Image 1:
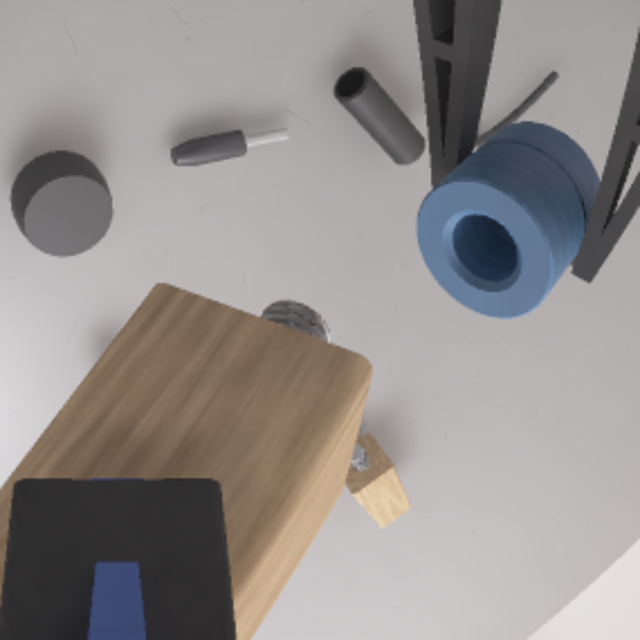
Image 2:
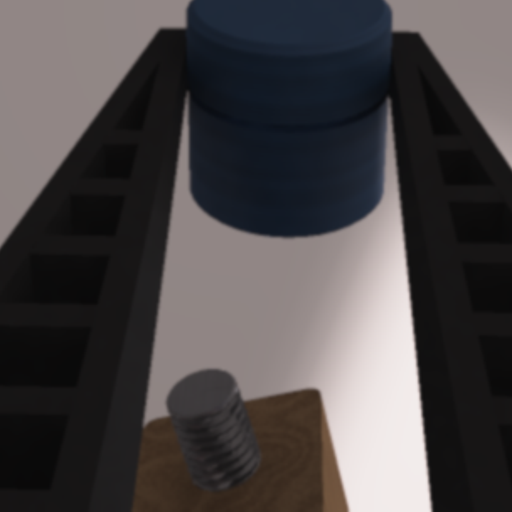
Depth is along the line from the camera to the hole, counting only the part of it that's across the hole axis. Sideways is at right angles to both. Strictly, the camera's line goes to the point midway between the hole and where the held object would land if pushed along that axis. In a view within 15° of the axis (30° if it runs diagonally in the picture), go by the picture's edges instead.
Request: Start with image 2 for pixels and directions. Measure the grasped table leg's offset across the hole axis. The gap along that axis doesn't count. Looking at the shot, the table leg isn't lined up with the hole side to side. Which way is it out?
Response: Left
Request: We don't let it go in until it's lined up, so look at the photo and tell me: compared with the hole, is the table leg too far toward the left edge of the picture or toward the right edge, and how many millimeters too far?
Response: Toward the left edge, 10.8 mm
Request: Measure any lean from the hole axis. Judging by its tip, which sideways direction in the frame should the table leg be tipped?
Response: Right
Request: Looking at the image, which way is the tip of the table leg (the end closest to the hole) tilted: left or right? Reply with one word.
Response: left
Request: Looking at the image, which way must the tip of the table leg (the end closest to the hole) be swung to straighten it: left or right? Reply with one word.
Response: right
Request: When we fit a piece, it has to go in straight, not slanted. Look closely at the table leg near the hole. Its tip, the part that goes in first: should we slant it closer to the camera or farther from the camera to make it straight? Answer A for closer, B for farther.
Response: A
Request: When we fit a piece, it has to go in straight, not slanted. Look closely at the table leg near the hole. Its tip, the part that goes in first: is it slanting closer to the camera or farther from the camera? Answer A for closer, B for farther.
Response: B
